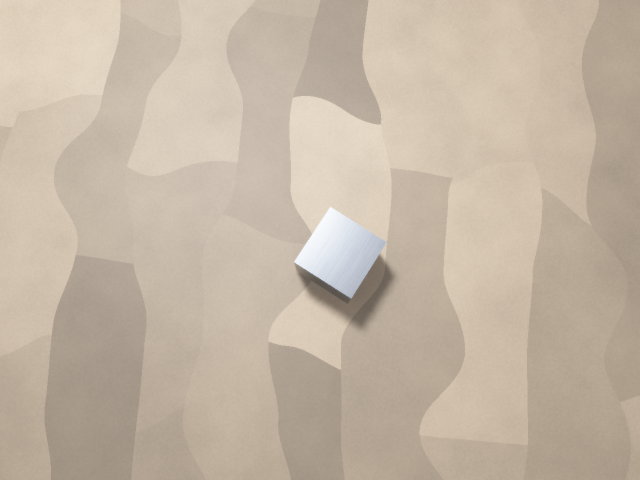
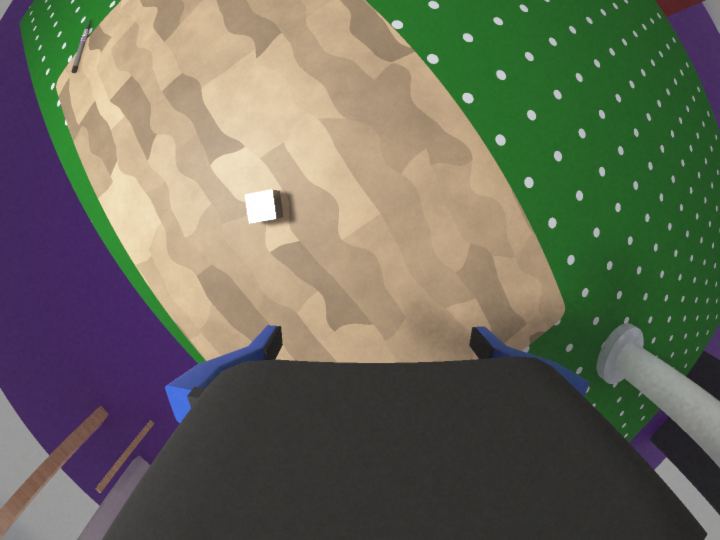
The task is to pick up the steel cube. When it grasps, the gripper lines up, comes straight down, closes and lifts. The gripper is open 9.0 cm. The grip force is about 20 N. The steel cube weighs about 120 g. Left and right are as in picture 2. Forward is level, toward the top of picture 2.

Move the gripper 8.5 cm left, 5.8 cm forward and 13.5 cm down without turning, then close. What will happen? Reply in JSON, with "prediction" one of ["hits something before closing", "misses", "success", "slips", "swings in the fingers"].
{"prediction": "success"}

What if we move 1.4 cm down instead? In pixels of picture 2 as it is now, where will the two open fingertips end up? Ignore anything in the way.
(288, 324) and (461, 325)

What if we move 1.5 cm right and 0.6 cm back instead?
(314, 347) and (495, 344)

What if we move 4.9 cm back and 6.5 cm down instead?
(309, 357) and (431, 358)

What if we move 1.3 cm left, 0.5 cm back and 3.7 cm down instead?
(276, 316) and (427, 318)
